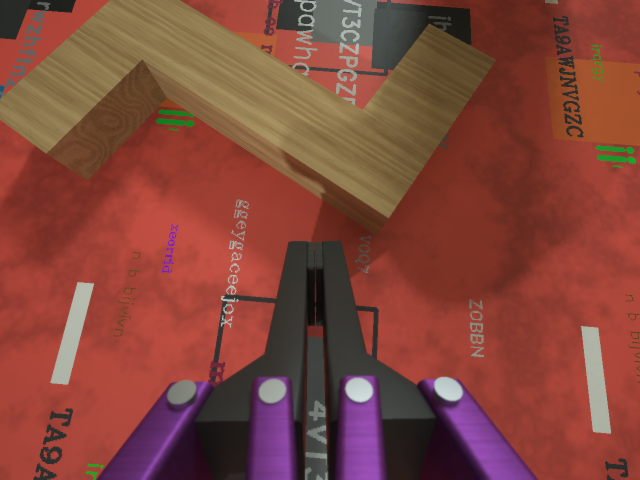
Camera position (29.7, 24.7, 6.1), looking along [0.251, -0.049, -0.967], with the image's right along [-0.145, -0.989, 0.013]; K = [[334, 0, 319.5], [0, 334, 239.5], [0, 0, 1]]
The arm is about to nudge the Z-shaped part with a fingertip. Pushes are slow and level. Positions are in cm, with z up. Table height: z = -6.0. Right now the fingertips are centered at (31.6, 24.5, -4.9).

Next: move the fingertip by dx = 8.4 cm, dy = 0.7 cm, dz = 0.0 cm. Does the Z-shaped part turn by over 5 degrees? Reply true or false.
true

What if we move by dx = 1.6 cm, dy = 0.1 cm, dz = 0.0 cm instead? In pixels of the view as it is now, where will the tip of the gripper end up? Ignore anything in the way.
(305, 226)

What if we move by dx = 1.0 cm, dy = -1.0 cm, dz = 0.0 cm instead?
(339, 236)
